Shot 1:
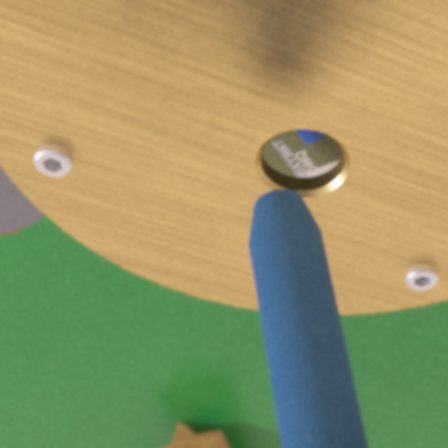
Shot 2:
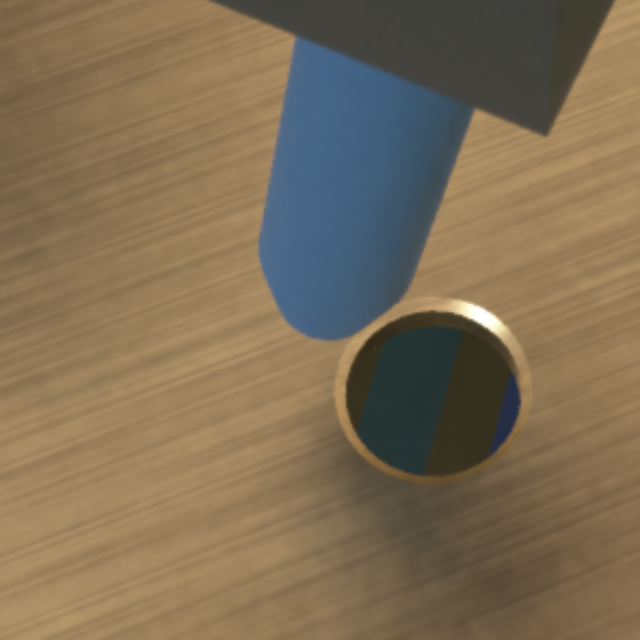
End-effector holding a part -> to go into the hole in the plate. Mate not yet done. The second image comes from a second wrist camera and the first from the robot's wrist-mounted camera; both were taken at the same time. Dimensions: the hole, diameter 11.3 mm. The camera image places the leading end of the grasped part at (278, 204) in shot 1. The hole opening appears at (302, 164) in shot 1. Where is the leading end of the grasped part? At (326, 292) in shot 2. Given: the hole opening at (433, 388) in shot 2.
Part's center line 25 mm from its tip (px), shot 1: (314, 390)
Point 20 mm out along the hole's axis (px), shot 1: (302, 282)
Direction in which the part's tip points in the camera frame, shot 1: [-0.15, -0.85, 0.50]
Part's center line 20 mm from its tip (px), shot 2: (376, 111)
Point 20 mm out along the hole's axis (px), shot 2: (422, 258)
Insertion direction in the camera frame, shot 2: [-0.01, 0.35, 0.94]
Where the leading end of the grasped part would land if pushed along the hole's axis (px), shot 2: (342, 368)
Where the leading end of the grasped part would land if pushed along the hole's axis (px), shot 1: (280, 135)
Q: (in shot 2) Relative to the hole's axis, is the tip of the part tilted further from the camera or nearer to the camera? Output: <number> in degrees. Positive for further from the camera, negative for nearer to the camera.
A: -1
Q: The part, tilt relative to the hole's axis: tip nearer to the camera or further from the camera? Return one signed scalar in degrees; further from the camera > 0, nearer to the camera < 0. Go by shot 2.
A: -1
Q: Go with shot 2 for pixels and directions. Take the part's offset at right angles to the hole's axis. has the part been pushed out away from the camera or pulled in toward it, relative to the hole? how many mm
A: pushed out away from the camera, 2.3 mm
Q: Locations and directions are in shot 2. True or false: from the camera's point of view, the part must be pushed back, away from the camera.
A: False
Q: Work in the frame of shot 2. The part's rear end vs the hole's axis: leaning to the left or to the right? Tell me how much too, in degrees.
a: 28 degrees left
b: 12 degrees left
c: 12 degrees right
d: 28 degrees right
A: c
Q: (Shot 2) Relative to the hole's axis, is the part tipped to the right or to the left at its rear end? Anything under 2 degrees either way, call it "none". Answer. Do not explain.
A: Right
